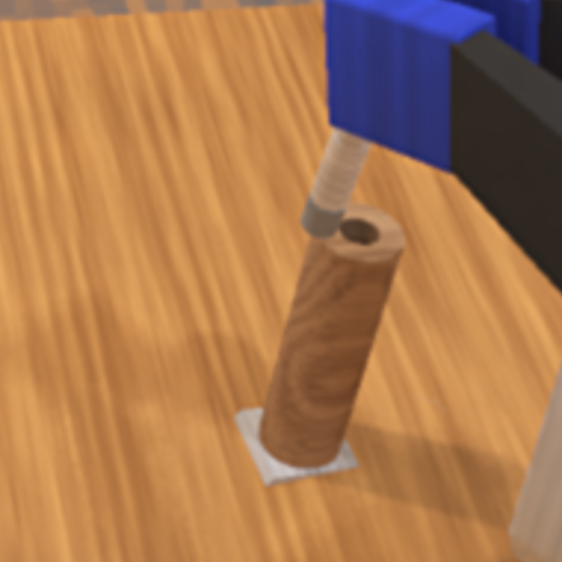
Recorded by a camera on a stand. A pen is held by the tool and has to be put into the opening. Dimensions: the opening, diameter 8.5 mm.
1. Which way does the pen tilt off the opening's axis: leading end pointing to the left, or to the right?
left
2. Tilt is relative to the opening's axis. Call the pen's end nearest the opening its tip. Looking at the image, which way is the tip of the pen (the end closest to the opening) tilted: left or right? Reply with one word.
left
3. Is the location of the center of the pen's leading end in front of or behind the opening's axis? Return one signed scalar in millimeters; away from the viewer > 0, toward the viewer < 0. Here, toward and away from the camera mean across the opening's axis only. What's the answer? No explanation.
-19.0
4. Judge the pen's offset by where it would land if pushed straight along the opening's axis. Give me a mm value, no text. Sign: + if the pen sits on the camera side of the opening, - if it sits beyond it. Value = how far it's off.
19.0
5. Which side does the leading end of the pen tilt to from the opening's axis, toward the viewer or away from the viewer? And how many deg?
8.3° away
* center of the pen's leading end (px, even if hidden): x=318, y=227
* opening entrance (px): x=359, y=230
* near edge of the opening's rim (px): x=356, y=242
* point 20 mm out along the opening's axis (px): x=382, y=152
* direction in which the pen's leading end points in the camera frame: [-0.19, 0.64, 0.74]
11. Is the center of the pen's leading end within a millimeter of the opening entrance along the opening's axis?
no
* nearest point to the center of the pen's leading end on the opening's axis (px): x=373, y=182
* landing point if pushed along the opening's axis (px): x=304, y=276
